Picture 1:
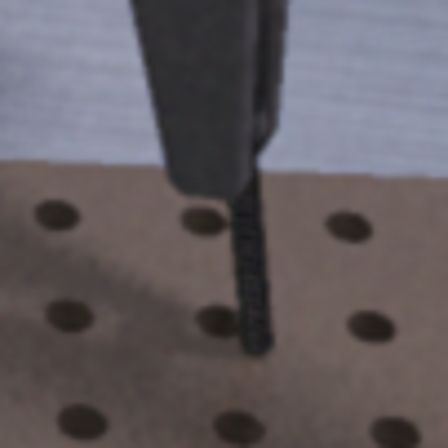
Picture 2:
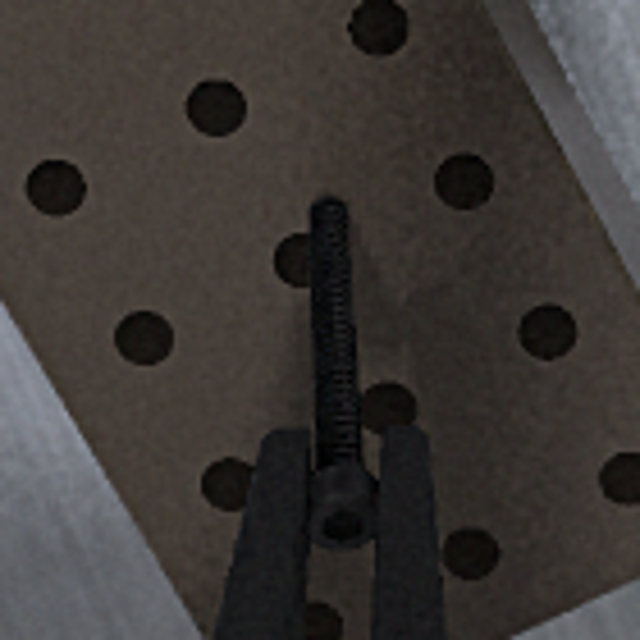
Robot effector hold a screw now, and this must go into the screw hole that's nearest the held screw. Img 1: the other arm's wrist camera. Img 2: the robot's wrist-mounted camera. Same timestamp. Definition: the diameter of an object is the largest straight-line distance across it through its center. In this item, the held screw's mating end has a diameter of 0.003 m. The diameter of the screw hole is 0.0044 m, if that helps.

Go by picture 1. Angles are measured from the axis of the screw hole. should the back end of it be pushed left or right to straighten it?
right

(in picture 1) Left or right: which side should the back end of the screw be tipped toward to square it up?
Right

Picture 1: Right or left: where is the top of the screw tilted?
left

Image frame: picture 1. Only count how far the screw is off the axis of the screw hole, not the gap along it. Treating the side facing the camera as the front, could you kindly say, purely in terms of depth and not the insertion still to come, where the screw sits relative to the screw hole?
In front of it

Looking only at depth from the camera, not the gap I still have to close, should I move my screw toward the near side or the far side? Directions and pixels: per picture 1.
Toward the far side.

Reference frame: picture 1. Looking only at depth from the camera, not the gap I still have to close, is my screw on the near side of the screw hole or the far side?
It's on the near side.

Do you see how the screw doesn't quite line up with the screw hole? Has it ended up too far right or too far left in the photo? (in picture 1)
It's ended up too far right.

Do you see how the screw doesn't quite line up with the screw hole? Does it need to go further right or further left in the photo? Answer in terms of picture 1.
It needs to go further left.
